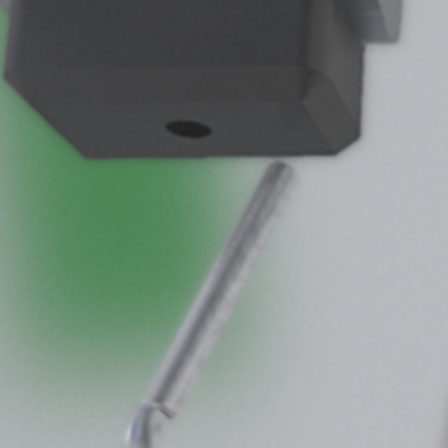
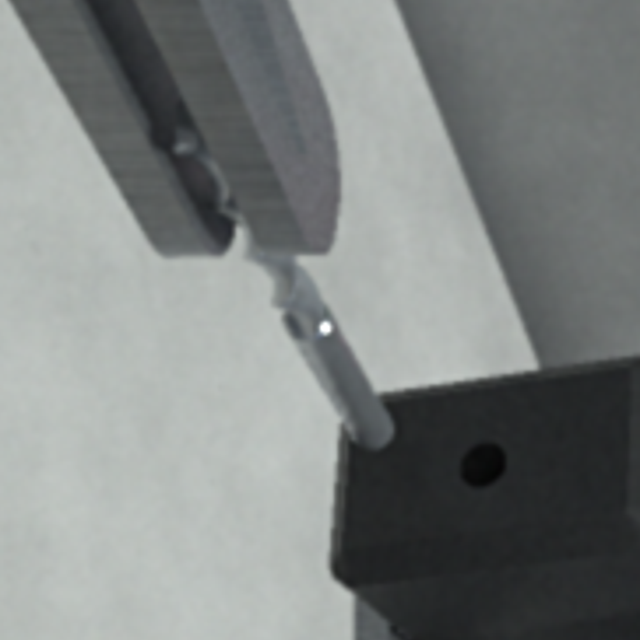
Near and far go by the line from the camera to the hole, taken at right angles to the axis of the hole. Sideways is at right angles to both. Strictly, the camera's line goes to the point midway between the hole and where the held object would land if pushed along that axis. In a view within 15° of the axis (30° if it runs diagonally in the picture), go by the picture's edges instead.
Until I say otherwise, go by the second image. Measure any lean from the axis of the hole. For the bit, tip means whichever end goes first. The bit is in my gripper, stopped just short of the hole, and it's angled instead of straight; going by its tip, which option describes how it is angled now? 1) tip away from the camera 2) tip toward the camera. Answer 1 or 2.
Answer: 1

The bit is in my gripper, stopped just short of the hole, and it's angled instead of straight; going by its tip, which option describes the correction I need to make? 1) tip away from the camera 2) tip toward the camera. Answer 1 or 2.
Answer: 2

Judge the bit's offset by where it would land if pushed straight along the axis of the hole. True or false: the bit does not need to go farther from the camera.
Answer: True

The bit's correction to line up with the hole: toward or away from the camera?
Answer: Toward

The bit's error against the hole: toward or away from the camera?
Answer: Away
